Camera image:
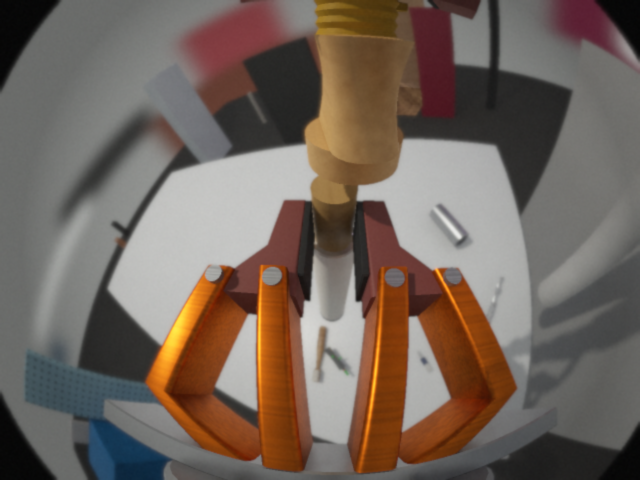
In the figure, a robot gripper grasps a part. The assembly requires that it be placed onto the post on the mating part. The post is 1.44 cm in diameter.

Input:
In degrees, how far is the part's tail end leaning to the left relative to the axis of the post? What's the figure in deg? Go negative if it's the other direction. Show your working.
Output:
Leading end at x=353, y=157
30 mm back along its center line: x=356, y=46
If it were straight, that would be at x=360, y=47
The difference has a component of 3.8 px to the left
At about 4.89 px/mm, that's 3.8 / 4.89 = 0.8 mm
Its tail end leans asin(0.8 / 30) = 2° that way, so its leading end points to the right
So: +2
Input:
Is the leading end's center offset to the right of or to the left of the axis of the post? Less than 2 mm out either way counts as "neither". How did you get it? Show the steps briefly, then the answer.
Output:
Leading end at x=353, y=157, post at x=334, y=186
Gap along the axis ≈ 9.3 mm
Pushed straight on, it lands at x=351, y=182
Its miss has a component of 16.7 px to the right
Scale that way ≈ 3.35 px/mm
Offset = 16.7 / 3.35 = 5.0 mm
So: Right
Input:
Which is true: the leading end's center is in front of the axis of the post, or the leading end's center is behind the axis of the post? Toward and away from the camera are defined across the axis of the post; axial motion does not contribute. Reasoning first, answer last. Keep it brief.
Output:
Leading end at x=353, y=157, post at x=334, y=186
Gap along the axis ≈ 9.3 mm
Pushed straight on, it lands at x=351, y=182
Its miss has a component of 5.0 px away from the viewer
Scale that way ≈ 2.21 px/mm
Offset = 5.0 / 2.21 = 2.3 mm
So: Behind
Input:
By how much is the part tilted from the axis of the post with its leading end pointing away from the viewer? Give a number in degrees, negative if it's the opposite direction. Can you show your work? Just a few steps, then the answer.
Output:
If it were straight, the part would be seen about 55° from end-on
It's seen about 57° from end-on
Its tail end leans 57 - 55 = 2° away from the viewer, so its leading end points toward the viewer
So: -2
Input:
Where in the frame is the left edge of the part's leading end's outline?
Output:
x=308, y=156
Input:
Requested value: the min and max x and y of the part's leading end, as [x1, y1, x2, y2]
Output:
[308, 136, 398, 186]
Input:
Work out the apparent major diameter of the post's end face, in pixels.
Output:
48 px
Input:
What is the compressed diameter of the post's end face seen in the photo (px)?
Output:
32 px
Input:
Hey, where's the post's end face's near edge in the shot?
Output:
x=332, y=204
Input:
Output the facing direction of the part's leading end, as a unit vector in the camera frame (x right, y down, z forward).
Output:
[0.04, 0.57, 0.82]
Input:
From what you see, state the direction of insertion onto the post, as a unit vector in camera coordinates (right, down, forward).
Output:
[0.01, 0.55, 0.84]
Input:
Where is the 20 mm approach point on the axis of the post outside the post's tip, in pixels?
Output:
x=334, y=126
